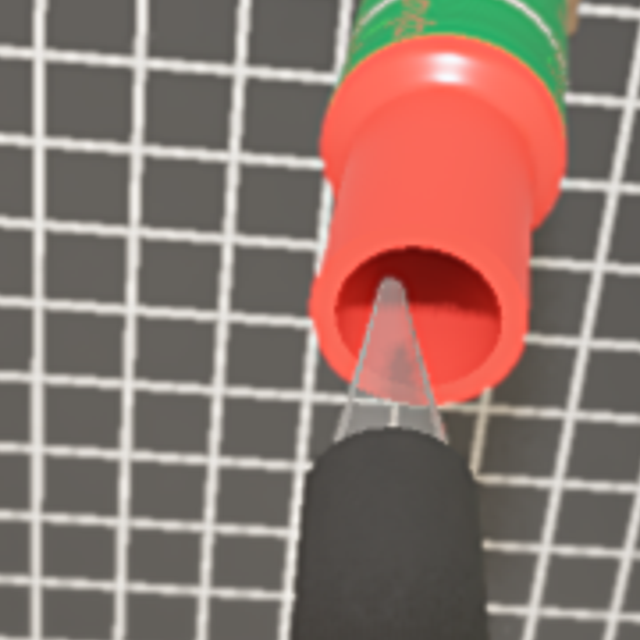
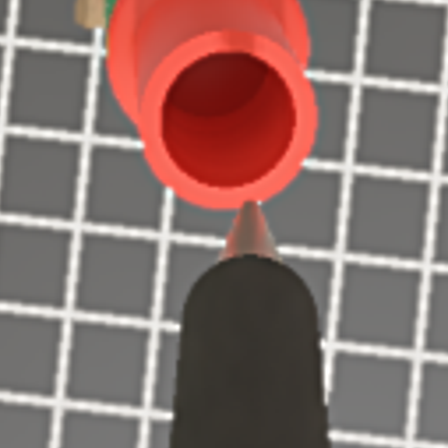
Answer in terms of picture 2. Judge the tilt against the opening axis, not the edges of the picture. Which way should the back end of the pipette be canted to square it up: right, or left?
It should be canted right.
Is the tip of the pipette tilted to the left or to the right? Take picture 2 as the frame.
The tip is tilted to the right.
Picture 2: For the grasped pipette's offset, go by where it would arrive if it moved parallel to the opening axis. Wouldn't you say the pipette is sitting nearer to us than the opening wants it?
No
